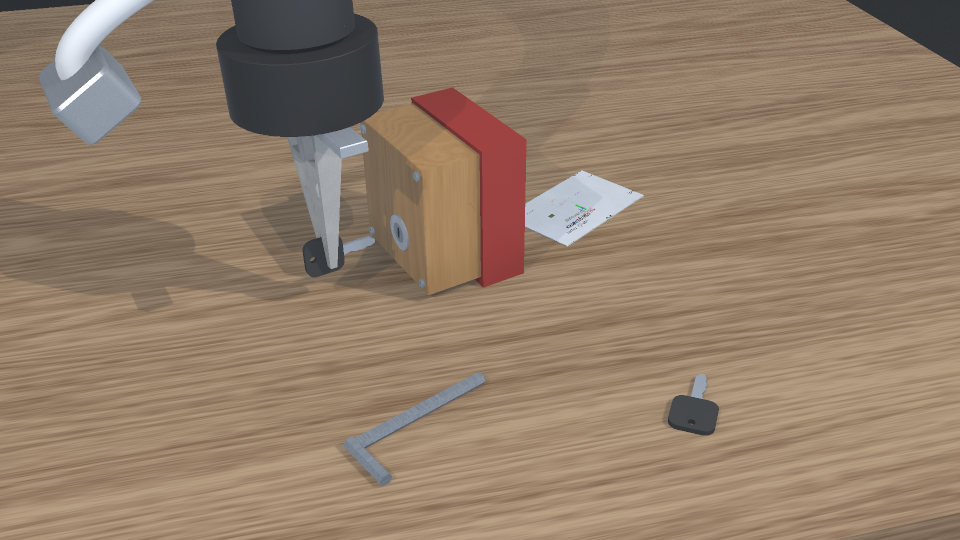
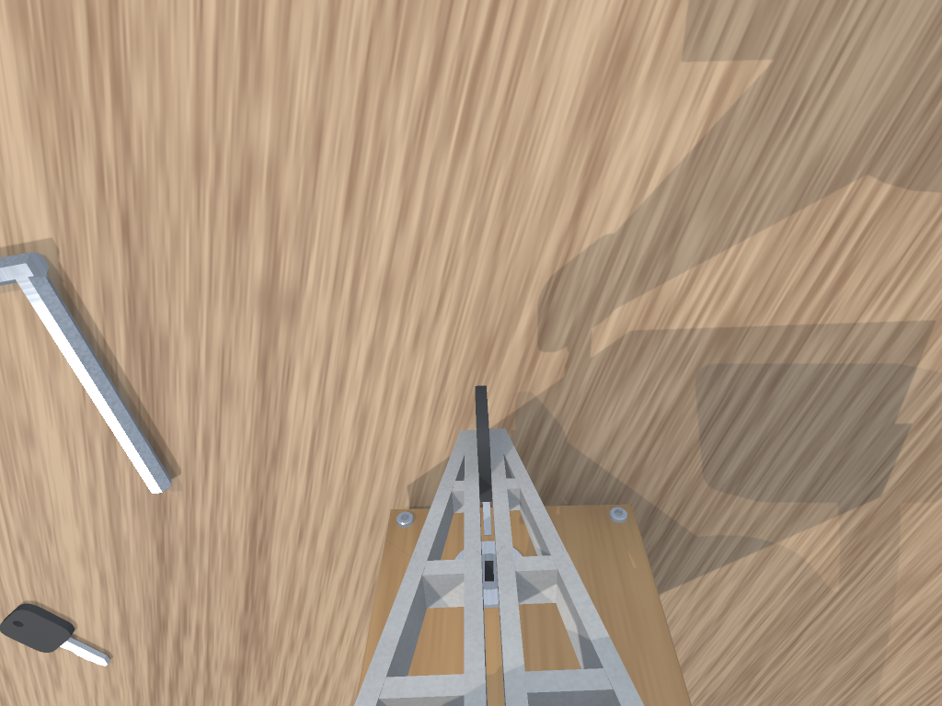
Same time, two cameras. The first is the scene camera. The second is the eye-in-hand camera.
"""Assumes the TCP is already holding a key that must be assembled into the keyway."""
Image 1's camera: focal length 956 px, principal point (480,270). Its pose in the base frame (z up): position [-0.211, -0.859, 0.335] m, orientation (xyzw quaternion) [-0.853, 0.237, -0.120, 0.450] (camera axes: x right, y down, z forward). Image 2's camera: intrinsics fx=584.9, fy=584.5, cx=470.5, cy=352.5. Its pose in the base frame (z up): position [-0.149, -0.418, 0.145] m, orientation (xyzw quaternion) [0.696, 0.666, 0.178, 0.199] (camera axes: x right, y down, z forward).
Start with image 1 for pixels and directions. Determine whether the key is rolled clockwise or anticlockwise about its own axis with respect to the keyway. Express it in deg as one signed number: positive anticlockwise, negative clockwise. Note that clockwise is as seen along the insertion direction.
+2
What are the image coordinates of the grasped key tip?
(374,239)
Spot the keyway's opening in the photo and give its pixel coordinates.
(398,232)
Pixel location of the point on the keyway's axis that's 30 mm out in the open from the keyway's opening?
(352,247)
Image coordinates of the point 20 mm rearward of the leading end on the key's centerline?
(342,249)
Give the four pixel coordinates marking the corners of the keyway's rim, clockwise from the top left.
(397,226), (399,228), (399,238), (397,236)
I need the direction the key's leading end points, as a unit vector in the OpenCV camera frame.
[0.86, -0.30, 0.42]
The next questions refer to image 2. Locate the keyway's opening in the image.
(489,571)
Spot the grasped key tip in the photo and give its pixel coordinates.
(487,533)
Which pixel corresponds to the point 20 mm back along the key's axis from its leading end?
(485,478)
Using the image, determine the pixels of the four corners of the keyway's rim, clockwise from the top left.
(484,560), (493,560), (493,581), (484,581)
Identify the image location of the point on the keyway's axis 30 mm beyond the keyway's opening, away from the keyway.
(485,494)
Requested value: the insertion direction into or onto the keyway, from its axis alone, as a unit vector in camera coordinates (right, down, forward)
[0.05, 0.86, 0.51]
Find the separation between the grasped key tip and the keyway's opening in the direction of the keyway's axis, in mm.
15.8 mm
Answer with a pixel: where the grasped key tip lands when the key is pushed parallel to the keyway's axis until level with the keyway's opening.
(489,571)
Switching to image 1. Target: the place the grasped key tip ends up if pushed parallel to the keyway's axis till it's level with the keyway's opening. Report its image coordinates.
(398,232)
